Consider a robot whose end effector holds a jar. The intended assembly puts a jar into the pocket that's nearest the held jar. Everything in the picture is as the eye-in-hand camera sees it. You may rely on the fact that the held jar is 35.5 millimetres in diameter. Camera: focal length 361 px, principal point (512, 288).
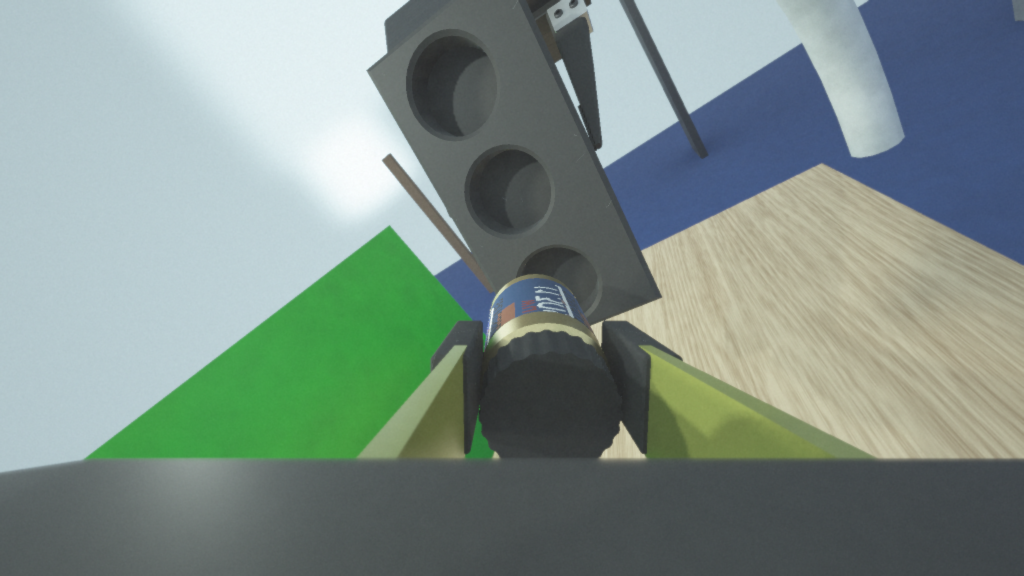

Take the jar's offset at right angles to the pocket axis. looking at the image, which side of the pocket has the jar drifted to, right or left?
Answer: left

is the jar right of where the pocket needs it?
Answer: no

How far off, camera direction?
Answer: 3.5 mm too far from the camera.

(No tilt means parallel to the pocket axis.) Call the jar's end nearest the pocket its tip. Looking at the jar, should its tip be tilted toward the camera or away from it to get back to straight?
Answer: toward

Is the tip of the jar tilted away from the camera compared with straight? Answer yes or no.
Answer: yes

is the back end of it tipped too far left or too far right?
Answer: right

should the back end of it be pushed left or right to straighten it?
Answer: left

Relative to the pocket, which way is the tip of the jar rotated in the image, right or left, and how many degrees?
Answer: Left, 10 degrees
